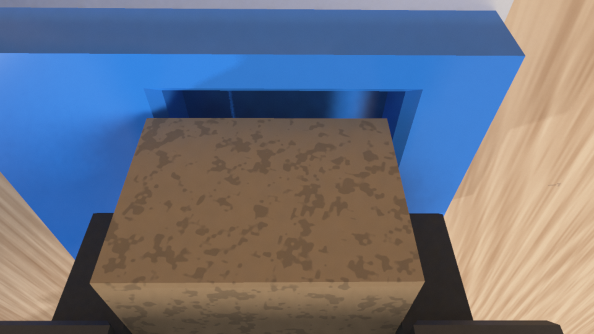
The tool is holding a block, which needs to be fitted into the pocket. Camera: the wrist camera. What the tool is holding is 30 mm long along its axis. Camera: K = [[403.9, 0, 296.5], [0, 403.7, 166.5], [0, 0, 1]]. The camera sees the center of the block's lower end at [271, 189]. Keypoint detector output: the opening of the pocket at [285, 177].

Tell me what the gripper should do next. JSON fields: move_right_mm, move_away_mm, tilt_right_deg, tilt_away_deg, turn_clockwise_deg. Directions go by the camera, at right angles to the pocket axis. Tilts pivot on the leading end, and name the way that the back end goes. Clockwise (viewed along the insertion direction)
{"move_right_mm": 2.7, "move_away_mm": -2.2, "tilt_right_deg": 0, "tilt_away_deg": 0, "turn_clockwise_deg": 0}
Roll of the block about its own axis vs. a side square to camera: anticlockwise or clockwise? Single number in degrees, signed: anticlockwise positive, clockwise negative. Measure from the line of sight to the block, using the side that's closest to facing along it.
3
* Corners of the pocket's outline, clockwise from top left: [159, 97], [407, 98], [370, 231], [201, 231]
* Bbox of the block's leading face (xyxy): [150, 118, 383, 239]
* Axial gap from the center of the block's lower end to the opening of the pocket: 1.6 mm
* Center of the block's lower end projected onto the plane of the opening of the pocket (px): [272, 183]
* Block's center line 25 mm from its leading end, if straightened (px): [266, 311]
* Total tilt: 0°
